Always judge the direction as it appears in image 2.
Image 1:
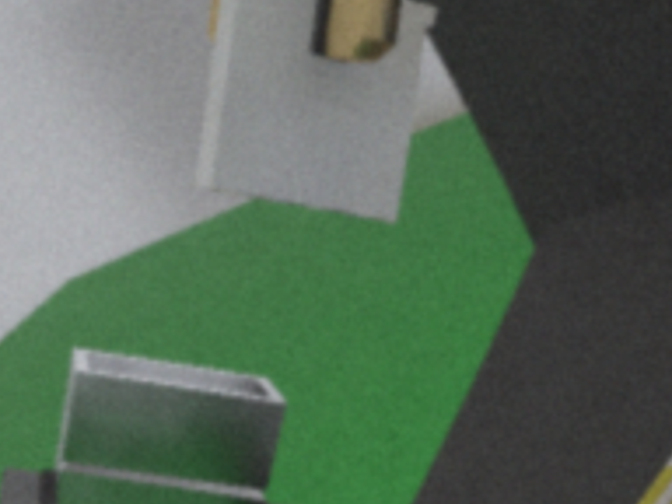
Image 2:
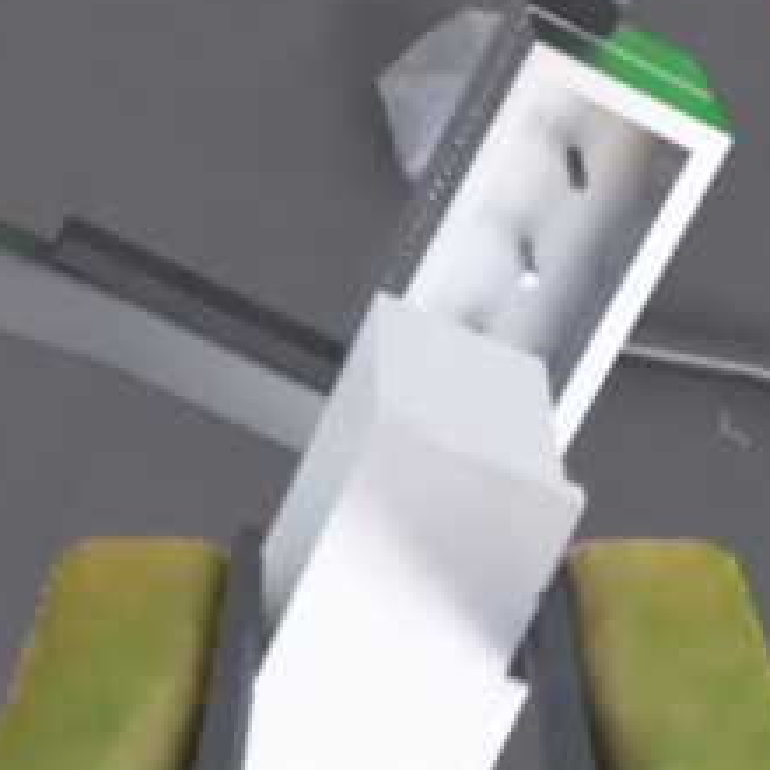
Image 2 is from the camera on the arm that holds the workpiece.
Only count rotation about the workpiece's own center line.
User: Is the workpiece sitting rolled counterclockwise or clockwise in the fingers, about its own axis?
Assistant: Clockwise
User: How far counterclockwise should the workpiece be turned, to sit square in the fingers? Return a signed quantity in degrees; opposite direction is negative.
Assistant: +23
